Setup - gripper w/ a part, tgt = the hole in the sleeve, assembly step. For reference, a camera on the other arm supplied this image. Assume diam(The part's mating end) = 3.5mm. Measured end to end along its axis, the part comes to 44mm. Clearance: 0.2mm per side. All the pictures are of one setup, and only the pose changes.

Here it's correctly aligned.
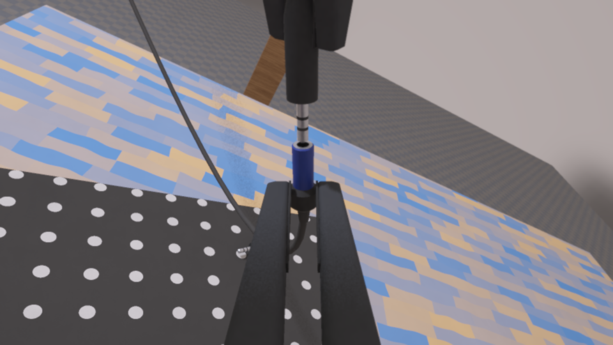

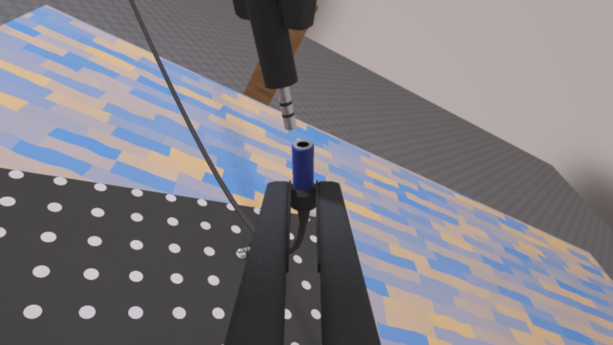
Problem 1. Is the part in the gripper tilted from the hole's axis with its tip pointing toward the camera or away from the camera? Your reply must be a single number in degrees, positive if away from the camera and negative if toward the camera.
-2
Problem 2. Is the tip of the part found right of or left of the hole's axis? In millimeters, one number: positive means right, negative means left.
-3
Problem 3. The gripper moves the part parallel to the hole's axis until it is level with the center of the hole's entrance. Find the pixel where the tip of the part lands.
(291, 151)
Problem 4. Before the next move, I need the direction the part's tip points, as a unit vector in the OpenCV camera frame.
[0.17, 0.84, 0.51]

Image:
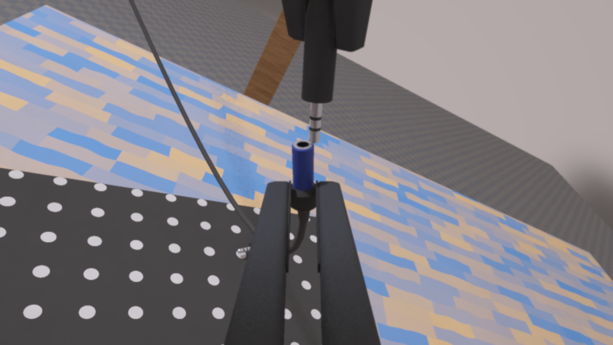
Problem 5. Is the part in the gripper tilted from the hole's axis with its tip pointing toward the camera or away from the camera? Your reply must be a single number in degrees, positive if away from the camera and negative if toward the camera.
-4
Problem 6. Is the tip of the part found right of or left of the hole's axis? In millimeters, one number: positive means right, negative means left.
3
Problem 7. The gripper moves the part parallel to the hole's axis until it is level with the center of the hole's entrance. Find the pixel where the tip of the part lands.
(313, 143)
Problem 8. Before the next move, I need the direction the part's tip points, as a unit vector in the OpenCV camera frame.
[-0.06, 0.88, 0.48]

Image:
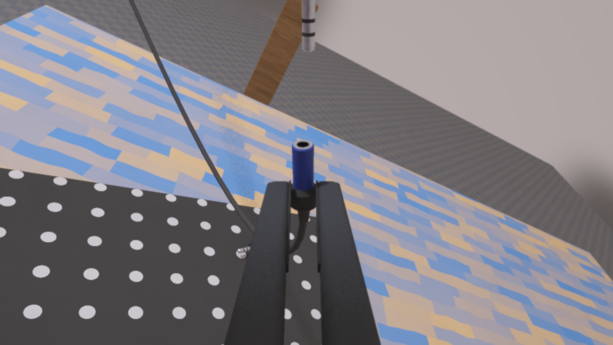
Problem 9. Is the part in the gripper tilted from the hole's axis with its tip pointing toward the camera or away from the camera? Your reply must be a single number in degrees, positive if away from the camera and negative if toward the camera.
0
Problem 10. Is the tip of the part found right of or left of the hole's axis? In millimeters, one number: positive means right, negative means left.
2
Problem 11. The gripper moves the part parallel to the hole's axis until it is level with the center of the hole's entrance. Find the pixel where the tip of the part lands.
(309, 142)
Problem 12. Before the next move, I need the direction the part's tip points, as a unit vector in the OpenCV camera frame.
[0.01, 0.84, 0.54]

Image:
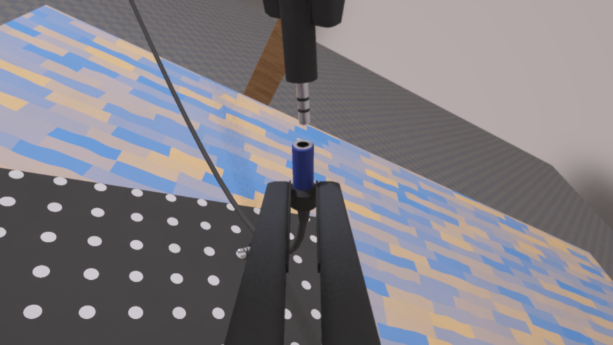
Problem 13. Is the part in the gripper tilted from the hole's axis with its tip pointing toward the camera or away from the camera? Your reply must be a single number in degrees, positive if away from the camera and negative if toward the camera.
-3
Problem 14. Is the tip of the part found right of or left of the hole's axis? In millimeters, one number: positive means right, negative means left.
1
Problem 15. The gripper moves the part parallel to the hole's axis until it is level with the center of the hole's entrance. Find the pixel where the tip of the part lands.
(304, 143)
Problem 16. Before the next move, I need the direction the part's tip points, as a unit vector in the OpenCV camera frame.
[0.06, 0.87, 0.50]

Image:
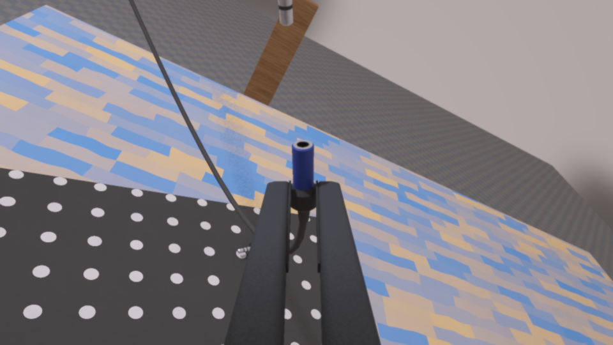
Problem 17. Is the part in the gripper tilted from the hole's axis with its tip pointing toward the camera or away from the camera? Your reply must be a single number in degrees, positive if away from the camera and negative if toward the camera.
11
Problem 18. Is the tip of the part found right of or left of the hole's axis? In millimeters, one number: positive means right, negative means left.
-4
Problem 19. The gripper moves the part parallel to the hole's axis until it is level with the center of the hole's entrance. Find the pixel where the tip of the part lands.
(290, 144)
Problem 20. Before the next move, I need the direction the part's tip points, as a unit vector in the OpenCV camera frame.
[0.04, 0.72, 0.69]

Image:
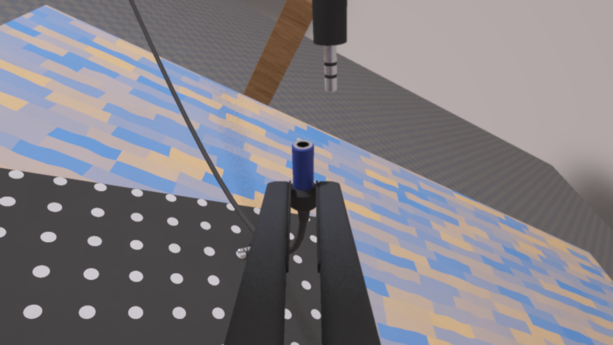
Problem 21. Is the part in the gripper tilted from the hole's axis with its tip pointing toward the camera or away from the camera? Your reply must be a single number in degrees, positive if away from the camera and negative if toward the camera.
-2
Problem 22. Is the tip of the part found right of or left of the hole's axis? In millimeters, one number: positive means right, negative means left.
8
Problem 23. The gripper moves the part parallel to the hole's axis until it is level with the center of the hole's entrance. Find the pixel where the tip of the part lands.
(329, 141)
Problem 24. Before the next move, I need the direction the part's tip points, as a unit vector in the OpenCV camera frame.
[0.05, 0.86, 0.51]

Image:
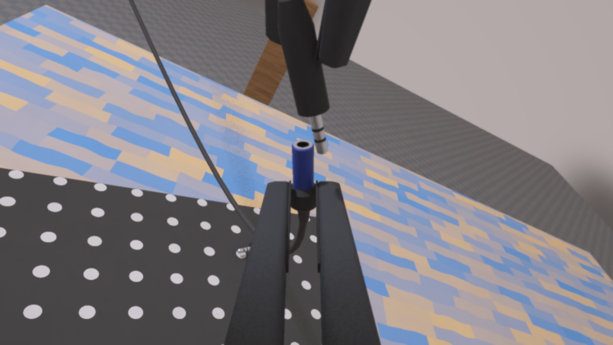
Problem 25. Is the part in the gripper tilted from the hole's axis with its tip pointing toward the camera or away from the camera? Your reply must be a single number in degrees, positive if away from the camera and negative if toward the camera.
0
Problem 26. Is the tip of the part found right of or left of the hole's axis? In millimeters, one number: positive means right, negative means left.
6
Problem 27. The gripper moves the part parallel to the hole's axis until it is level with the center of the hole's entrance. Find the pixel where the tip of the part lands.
(322, 153)
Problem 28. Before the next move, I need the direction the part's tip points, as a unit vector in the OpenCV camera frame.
[0.21, 0.83, 0.52]
